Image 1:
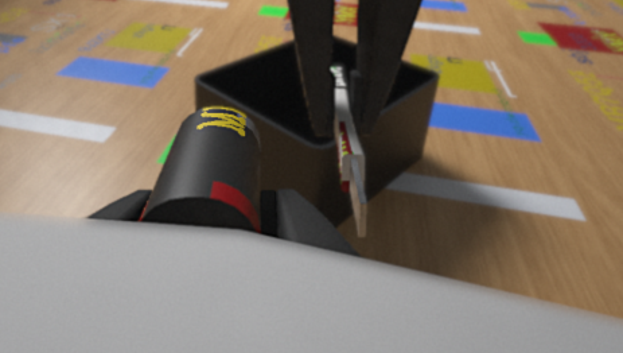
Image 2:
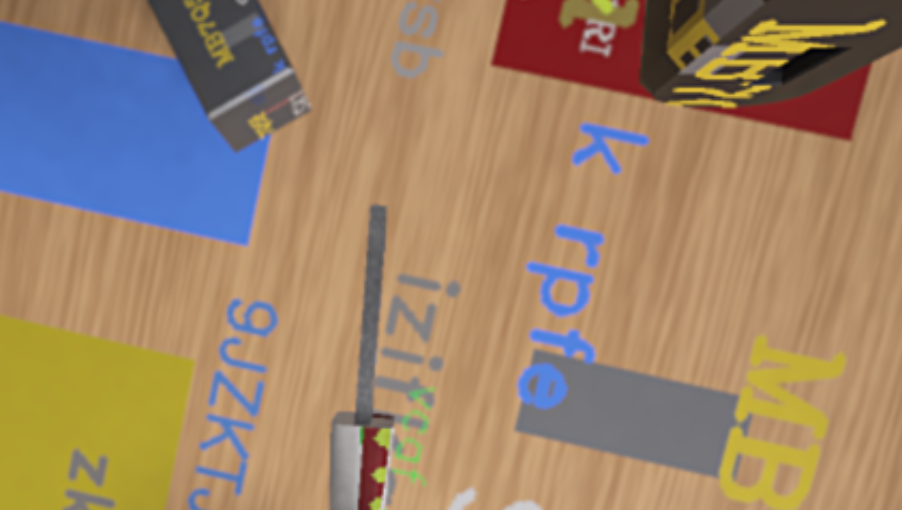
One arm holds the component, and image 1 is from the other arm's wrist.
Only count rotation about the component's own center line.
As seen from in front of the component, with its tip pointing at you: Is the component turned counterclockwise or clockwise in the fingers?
Counterclockwise
